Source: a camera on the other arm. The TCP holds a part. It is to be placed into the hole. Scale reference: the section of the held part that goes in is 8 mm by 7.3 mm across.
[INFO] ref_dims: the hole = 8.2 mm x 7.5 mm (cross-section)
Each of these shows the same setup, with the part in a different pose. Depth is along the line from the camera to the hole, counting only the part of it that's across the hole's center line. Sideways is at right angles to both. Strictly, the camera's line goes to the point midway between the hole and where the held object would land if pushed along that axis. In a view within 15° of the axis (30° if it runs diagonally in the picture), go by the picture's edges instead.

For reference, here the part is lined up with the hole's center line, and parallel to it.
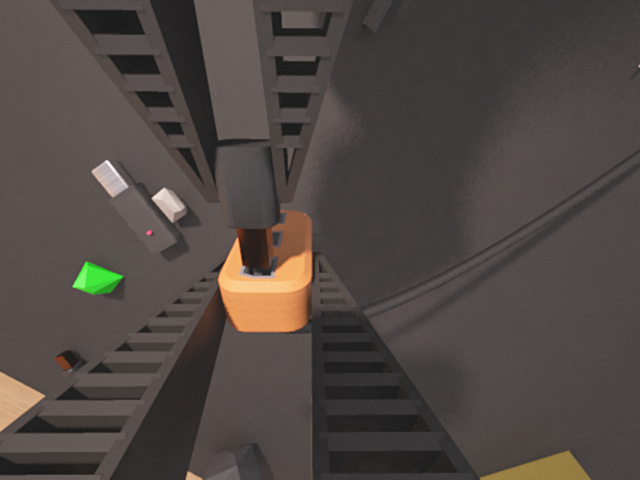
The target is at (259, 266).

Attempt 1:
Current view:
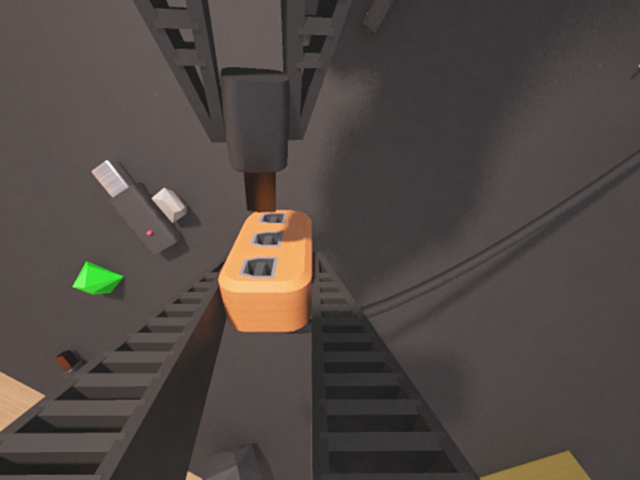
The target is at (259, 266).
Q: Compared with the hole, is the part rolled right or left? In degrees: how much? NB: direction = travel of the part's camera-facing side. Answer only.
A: right, 12°
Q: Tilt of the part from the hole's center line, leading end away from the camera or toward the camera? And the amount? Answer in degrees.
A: away, 13°

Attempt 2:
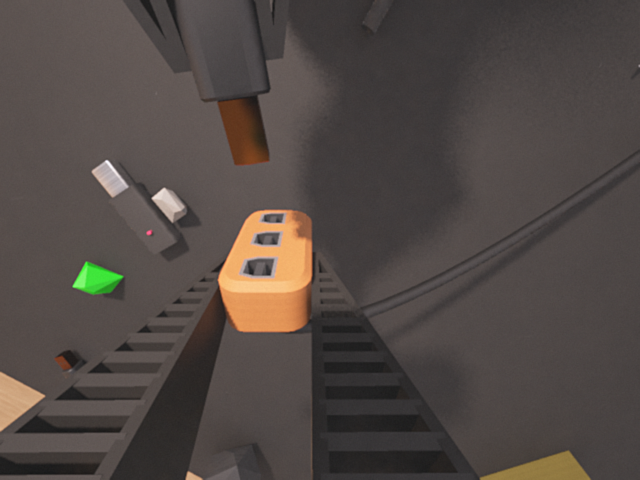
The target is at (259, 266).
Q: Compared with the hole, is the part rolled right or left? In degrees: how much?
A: right, 8°
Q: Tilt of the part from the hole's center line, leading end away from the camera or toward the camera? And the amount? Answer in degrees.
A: 0°

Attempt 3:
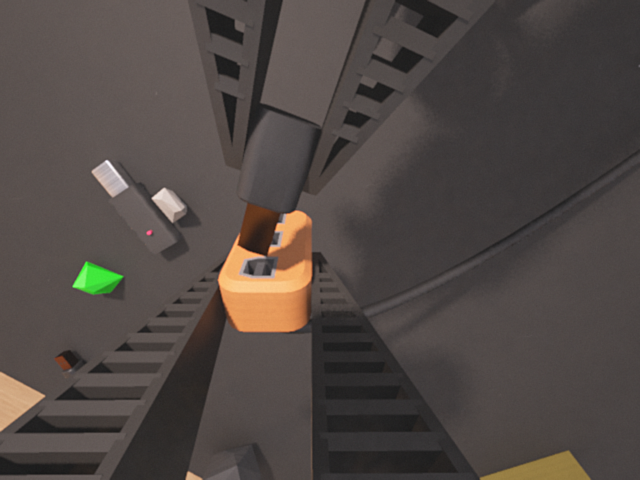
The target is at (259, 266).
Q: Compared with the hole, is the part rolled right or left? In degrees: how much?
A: 0°

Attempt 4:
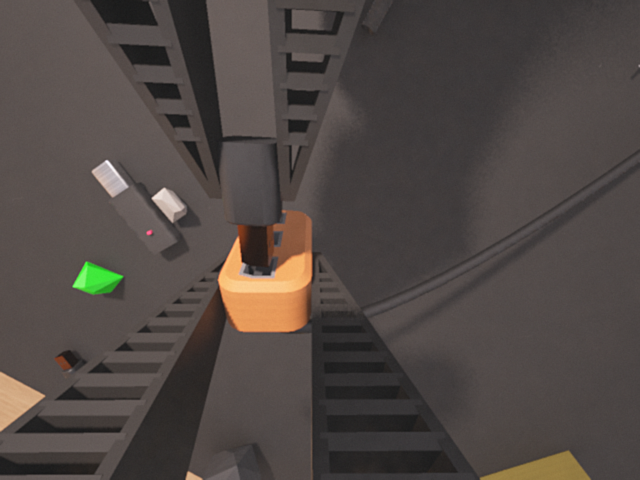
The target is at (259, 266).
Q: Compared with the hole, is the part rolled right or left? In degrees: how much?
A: left, 3°
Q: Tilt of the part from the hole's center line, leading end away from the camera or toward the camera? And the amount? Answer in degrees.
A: toward, 1°

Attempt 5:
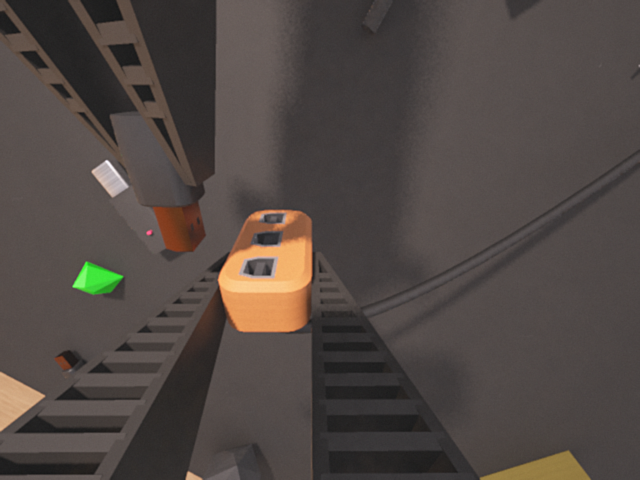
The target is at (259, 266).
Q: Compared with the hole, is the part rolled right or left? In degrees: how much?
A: left, 2°
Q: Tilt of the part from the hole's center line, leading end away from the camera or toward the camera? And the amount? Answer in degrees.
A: 0°

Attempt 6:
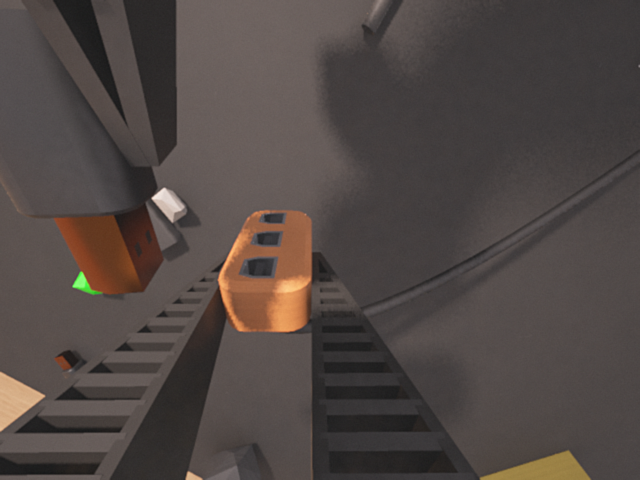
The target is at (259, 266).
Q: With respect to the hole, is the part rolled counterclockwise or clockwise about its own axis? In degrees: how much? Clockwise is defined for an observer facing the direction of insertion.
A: counterclockwise, 7°
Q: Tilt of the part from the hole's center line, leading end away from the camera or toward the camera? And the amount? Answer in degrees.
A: 0°

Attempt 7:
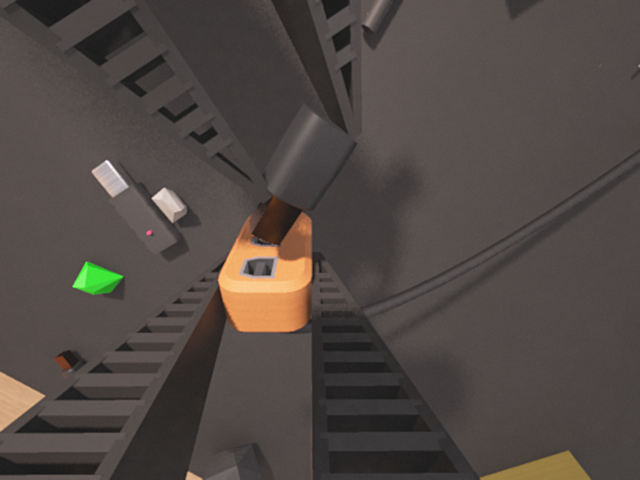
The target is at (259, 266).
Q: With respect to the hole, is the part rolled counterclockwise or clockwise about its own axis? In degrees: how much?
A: counterclockwise, 17°
